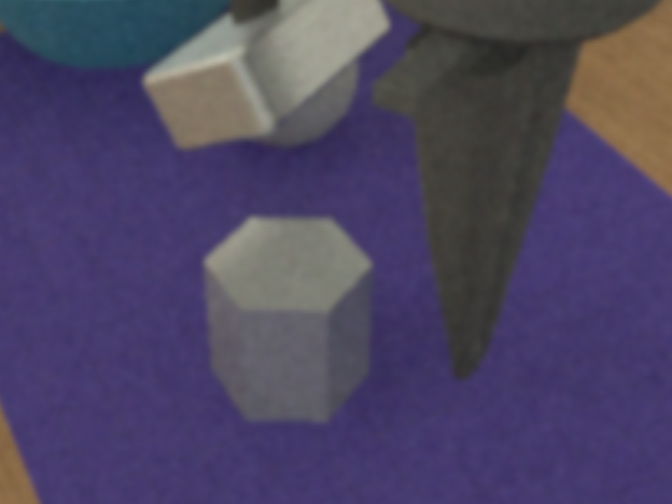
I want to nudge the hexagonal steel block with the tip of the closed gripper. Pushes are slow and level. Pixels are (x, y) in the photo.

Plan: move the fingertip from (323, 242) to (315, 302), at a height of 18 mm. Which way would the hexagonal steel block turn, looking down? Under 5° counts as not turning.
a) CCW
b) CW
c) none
b
